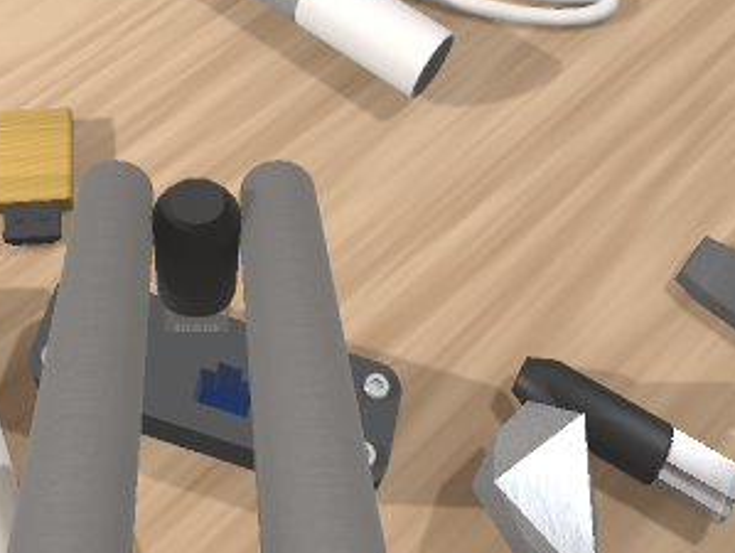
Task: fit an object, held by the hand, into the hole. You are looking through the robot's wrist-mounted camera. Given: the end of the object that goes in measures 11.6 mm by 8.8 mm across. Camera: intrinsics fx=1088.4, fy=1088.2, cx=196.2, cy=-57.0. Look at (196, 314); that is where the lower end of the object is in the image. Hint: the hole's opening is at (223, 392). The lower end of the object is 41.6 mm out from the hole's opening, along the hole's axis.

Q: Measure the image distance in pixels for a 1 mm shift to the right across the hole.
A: 4.7
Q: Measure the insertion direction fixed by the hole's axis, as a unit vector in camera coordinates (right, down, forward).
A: [0.00, 0.63, 0.77]
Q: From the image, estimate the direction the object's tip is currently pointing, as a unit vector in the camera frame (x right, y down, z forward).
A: [0.00, 0.63, 0.77]
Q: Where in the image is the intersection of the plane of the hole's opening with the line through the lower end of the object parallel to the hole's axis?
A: (196, 385)
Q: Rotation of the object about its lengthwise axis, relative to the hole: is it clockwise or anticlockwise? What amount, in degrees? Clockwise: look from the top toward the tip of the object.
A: 17 degrees anticlockwise
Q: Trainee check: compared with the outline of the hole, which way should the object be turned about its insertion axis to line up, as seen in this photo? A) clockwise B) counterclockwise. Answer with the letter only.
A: A
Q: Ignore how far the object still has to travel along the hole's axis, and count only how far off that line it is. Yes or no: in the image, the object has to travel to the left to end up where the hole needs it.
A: No
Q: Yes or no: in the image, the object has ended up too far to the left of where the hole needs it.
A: Yes
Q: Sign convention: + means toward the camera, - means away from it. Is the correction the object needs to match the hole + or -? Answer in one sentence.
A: The correction is +.
